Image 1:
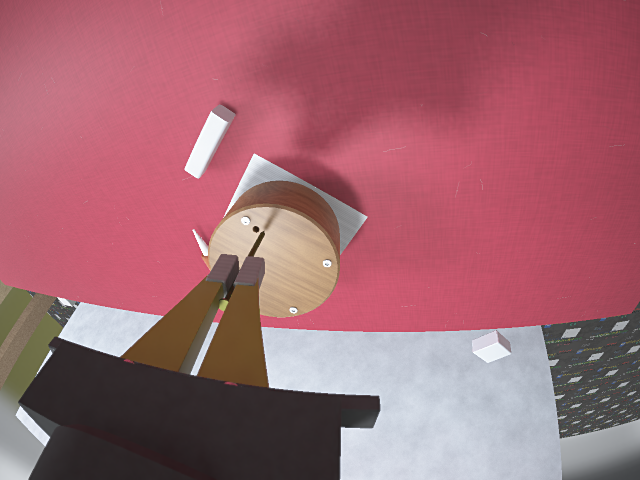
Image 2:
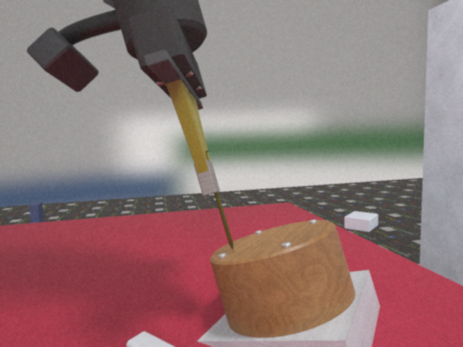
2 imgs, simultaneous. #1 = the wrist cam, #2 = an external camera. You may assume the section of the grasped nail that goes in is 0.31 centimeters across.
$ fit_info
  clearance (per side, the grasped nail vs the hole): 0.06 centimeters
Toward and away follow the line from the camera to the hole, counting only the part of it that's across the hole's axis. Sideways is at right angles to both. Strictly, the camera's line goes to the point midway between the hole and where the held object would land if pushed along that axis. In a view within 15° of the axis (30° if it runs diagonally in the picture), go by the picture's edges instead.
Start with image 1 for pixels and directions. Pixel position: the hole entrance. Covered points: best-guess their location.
(256, 229)
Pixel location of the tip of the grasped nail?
(264, 230)
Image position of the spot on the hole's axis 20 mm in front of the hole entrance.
(247, 245)
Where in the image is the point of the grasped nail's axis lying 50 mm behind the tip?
(239, 277)
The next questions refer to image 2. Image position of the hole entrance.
(231, 252)
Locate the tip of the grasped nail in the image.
(233, 250)
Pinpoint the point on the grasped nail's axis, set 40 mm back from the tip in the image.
(216, 194)
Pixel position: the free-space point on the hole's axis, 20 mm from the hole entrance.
(223, 223)
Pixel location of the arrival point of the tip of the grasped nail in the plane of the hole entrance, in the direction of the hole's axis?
(233, 250)
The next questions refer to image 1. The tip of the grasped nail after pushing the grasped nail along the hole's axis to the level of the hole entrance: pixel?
(264, 230)
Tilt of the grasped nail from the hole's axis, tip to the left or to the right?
Right
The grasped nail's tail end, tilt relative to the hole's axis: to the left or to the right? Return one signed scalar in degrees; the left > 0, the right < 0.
2
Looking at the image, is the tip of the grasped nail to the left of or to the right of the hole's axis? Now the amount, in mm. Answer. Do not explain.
Right, 5 mm
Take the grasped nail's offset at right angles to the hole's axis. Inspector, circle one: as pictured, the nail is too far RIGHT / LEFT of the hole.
Right
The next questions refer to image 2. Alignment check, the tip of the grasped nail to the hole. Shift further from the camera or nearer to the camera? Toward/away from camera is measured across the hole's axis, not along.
Nearer
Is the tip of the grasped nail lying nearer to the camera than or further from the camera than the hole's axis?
Further
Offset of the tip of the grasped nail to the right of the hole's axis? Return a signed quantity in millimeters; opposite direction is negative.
1
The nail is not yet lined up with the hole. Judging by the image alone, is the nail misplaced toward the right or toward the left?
Toward the right
